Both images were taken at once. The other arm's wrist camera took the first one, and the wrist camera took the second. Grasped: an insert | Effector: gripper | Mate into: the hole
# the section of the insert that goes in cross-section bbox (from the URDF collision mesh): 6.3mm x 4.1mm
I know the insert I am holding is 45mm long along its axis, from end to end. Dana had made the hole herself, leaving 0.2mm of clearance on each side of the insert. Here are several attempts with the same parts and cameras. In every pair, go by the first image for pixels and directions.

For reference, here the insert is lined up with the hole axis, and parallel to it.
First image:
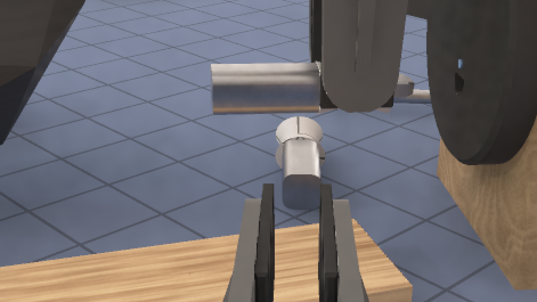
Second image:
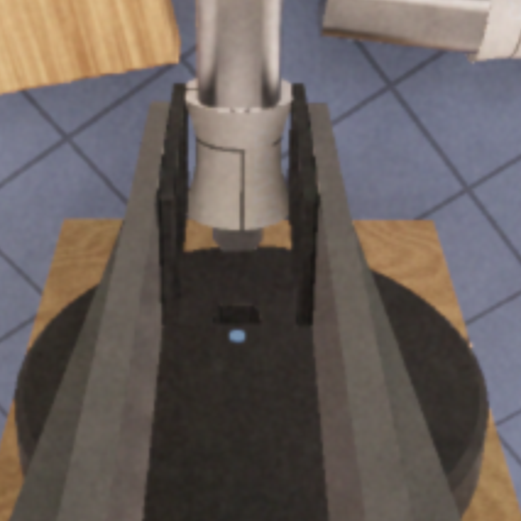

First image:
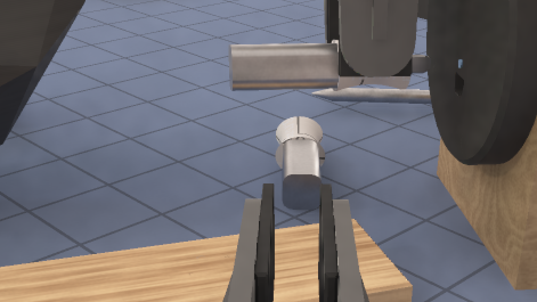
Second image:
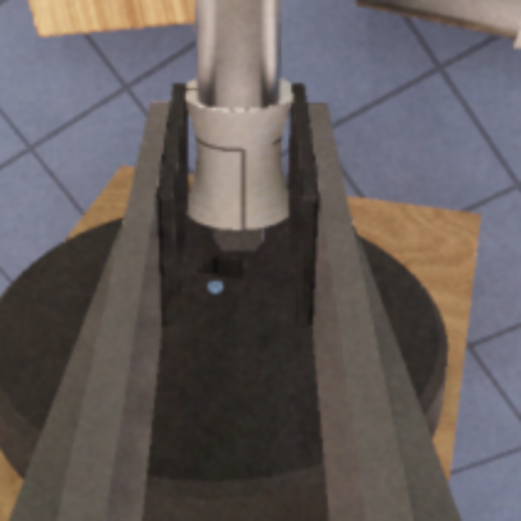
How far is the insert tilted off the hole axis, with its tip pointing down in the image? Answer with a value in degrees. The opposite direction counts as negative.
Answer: 0

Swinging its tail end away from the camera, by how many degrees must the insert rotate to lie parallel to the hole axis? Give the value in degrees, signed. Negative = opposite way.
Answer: 1

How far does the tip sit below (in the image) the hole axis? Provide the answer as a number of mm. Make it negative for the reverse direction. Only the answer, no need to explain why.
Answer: -5.0

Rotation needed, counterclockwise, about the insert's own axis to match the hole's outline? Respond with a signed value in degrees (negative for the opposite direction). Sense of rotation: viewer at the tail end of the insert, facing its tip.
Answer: -15
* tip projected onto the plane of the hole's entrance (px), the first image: (456, 63)
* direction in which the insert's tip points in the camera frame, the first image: [0.99, -0.05, 0.16]
